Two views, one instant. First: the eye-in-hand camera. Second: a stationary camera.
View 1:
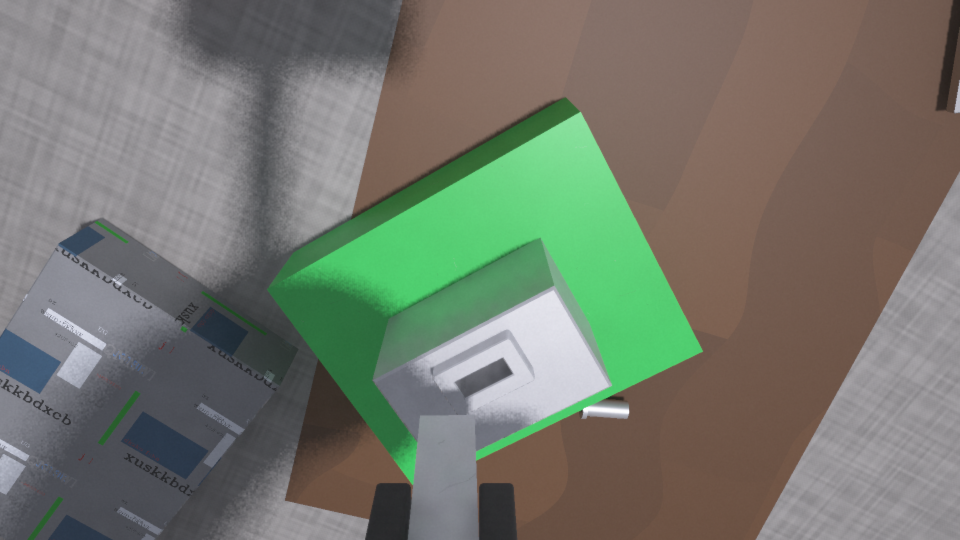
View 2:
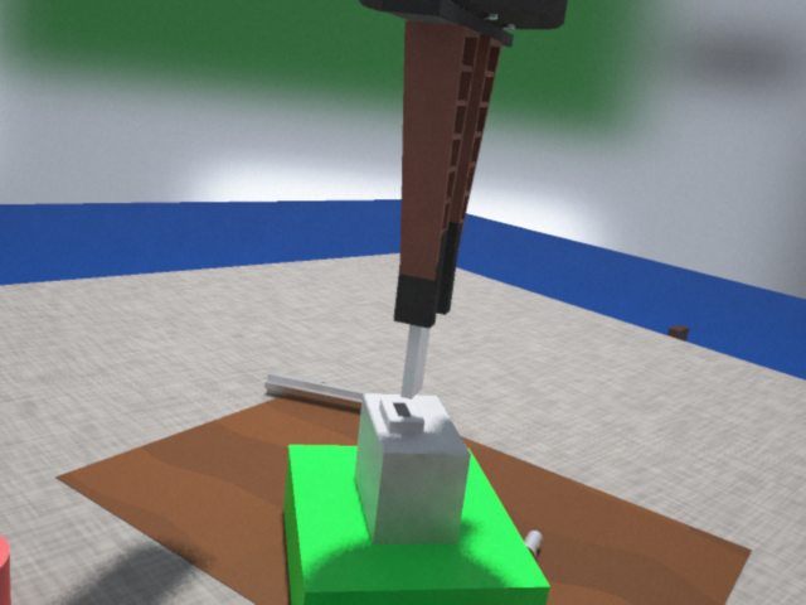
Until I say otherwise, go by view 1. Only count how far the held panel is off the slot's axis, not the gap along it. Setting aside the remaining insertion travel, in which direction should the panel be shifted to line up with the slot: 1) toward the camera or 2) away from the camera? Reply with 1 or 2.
1
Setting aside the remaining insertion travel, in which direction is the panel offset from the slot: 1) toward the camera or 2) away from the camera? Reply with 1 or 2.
2
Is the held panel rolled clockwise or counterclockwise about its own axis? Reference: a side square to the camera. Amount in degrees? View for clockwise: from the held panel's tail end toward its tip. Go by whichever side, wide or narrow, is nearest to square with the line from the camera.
counterclockwise, 3°
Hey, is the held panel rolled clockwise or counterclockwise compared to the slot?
clockwise
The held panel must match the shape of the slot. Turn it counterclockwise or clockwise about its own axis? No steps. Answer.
counterclockwise
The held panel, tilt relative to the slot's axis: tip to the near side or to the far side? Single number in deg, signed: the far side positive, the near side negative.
0
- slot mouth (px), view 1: (483, 378)
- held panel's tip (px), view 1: (447, 422)
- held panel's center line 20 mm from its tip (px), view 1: (446, 466)
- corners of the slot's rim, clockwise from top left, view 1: (454, 382), (502, 358), (512, 374), (465, 398)
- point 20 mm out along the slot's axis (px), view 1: (484, 416)
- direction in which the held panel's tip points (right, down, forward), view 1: [-0.03, -0.36, 0.93]
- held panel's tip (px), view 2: (411, 393)
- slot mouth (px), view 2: (402, 409)
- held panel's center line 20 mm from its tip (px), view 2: (417, 350)
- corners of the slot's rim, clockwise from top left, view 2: (392, 401), (405, 402), (412, 416), (398, 416)
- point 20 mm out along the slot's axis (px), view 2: (407, 368)
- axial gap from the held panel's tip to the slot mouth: 13.2 mm
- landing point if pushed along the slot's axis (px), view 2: (408, 420)
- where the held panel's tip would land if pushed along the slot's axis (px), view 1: (449, 397)
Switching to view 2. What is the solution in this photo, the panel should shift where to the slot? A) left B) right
A
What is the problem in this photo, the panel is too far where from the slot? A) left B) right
B
